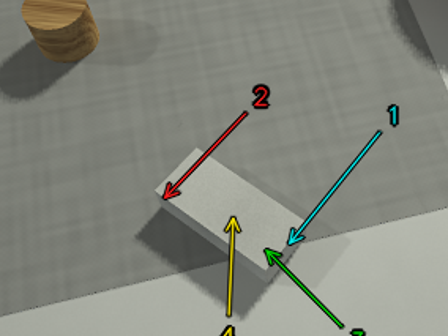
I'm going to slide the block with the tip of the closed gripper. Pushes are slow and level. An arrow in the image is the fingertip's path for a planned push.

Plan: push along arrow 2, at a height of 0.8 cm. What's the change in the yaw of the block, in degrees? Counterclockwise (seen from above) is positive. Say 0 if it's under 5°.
47
